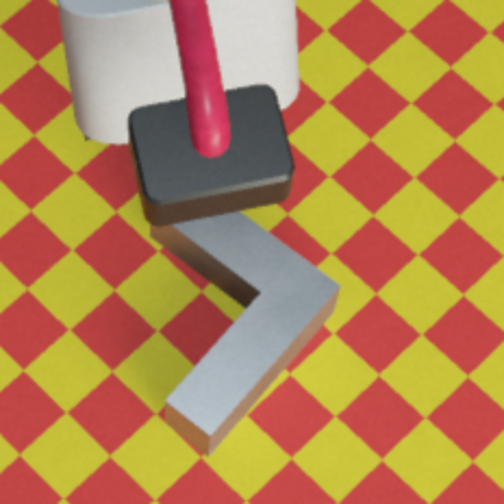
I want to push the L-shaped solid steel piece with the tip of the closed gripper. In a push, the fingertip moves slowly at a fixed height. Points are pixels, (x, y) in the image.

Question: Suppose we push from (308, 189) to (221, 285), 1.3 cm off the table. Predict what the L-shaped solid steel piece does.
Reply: It slides, and turns counterclockwise by about 20° (seen from above).
